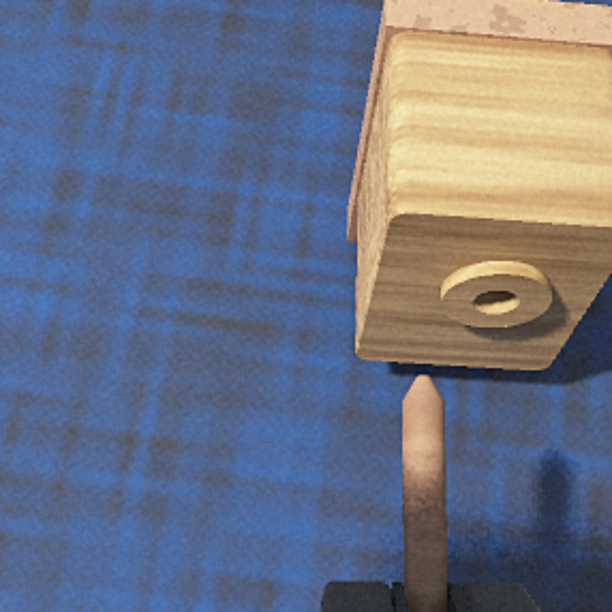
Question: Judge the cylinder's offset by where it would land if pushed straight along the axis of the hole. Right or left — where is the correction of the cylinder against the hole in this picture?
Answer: Right
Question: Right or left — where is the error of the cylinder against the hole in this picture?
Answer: Left
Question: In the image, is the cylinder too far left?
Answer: Yes
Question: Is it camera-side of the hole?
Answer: Yes.
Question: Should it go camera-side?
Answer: No.
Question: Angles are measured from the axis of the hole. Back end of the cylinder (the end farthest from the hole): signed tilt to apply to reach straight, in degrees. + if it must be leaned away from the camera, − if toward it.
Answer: -11°
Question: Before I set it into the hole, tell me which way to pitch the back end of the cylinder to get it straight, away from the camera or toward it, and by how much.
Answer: Toward the camera by 11°
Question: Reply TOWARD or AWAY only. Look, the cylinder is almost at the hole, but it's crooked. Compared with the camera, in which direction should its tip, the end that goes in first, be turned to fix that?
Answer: AWAY
